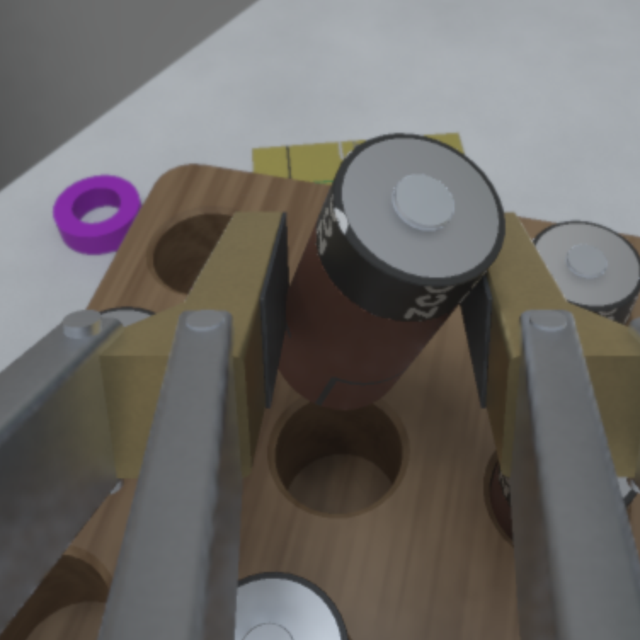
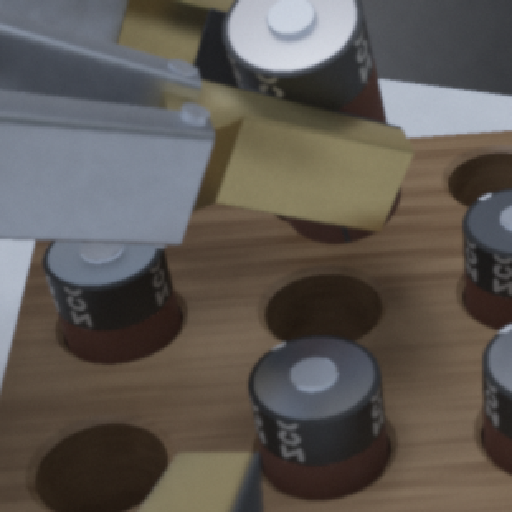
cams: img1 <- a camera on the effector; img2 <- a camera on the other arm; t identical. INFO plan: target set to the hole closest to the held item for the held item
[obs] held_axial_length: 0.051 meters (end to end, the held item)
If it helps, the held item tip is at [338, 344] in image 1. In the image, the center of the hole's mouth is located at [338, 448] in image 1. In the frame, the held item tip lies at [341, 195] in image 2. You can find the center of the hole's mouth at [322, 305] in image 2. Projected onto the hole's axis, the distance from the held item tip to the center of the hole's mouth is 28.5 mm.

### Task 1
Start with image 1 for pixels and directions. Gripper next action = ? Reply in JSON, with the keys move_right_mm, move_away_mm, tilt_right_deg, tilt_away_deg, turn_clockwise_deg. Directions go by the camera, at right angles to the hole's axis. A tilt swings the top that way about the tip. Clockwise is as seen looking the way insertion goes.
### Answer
{"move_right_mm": -0.7, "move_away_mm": -7.3, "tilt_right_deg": -14, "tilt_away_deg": 10, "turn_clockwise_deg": 0}
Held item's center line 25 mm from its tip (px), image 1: [374, 285]
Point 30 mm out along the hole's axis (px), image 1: [335, 373]
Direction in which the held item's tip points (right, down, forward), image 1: [-0.28, 0.52, 0.81]
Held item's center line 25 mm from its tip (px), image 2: [319, 116]
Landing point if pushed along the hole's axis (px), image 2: [353, 299]
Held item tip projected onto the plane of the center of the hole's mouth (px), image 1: [340, 417]
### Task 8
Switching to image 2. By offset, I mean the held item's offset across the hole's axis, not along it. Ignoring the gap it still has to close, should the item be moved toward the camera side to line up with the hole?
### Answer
Yes
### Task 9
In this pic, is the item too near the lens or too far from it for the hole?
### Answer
Too far
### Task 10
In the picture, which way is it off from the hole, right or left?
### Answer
right
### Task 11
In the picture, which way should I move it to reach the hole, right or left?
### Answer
left
